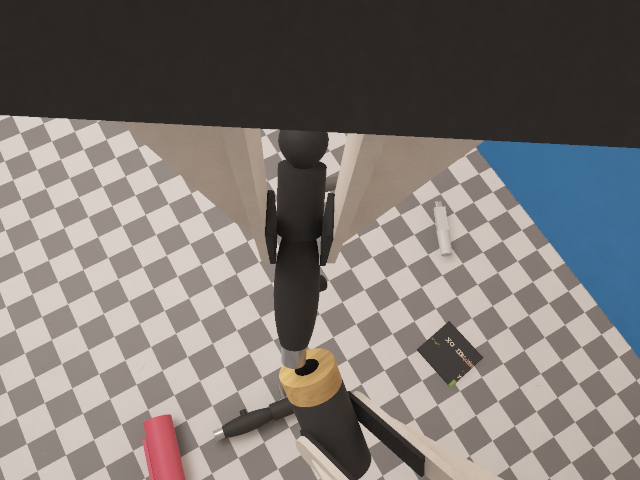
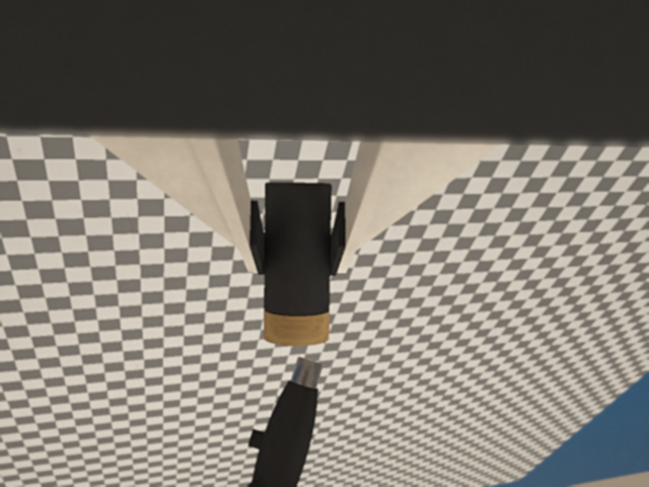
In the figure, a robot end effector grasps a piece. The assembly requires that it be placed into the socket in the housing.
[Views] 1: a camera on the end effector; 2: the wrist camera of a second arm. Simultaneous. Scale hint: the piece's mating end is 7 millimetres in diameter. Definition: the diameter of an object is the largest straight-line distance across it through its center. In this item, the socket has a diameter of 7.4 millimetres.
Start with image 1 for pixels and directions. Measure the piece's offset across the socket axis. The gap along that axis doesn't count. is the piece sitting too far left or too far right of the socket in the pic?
too far left
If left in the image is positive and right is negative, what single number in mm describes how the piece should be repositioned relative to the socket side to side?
-3 mm
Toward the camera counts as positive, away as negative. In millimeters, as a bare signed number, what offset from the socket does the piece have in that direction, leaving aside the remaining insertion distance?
3
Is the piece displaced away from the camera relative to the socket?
No
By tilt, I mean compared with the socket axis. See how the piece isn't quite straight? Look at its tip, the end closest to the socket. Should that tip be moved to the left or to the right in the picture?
Right
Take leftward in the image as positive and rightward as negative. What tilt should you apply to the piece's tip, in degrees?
-20°
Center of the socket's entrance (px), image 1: (306, 367)
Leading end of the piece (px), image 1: (293, 361)
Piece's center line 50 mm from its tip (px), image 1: (301, 195)
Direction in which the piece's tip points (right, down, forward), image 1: [-0.06, 0.90, 0.42]
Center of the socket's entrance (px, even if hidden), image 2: (296, 337)
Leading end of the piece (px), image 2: (310, 360)
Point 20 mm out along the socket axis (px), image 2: (295, 413)
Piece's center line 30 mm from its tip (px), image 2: (275, 477)
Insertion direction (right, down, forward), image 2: [0.02, -1.00, -0.09]
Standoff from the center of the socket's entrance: 5 mm
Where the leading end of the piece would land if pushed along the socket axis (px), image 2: (311, 339)
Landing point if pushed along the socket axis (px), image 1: (299, 376)
